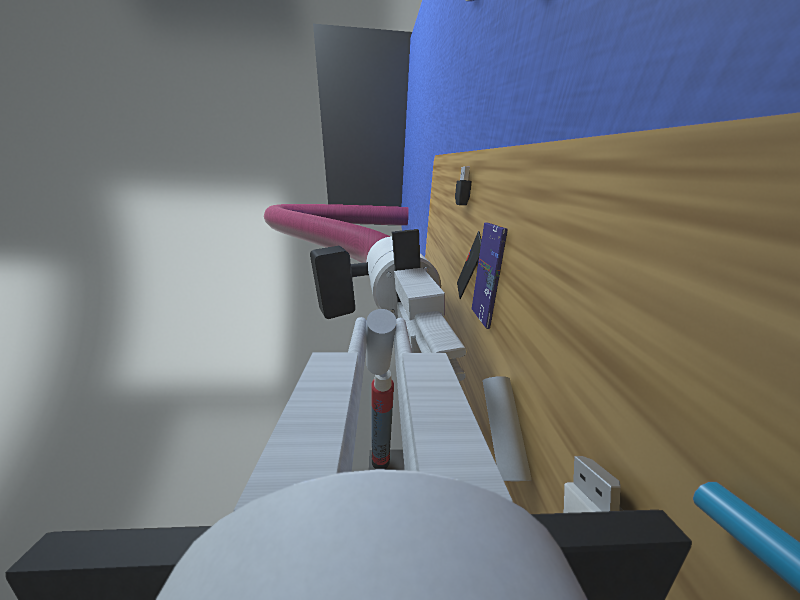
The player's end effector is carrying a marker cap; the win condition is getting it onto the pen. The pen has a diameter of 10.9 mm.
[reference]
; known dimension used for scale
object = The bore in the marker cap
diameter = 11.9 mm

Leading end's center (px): x=378, y=364
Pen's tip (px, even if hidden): x=383, y=366
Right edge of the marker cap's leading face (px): x=390, y=364
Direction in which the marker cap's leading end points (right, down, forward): [-0.09, 0.63, 0.77]
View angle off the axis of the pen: 43°
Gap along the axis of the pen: 2 mm
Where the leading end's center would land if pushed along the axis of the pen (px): x=378, y=366
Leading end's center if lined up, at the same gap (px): x=383, y=364
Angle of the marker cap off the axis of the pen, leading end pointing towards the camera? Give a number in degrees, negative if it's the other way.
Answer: -17
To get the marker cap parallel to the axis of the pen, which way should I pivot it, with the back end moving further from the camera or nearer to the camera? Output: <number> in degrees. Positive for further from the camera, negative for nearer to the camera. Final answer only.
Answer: 17
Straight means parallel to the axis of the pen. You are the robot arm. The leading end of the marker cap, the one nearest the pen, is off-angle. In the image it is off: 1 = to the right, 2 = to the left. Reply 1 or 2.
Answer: 2
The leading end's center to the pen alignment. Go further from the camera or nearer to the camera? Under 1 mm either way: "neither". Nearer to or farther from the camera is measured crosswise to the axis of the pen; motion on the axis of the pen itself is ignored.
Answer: neither
